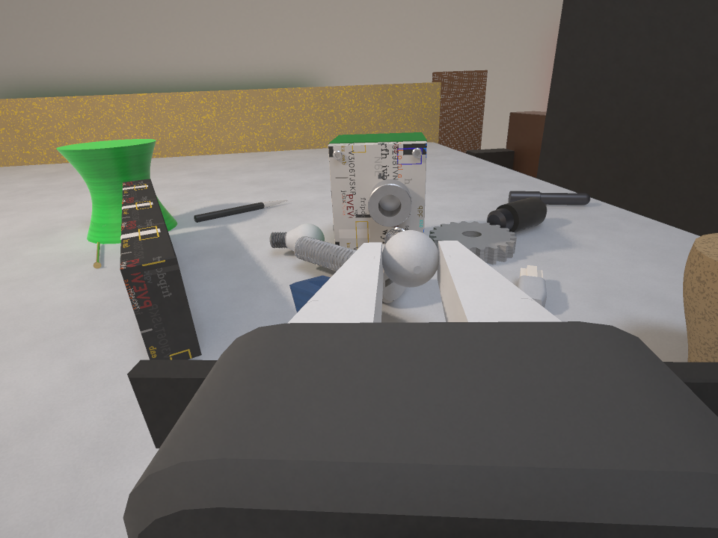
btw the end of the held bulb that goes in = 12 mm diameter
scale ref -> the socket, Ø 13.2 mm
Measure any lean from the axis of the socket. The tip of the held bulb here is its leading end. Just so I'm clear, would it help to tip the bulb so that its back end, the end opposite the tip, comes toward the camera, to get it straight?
No
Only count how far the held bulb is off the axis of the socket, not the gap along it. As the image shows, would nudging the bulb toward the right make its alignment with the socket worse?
Yes
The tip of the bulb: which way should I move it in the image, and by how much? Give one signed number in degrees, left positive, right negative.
-12°
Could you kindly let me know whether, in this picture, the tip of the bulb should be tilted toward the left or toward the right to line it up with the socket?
The tip should be tilted toward the right.
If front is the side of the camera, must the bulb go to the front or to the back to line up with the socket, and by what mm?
To the front, 3.8 mm.
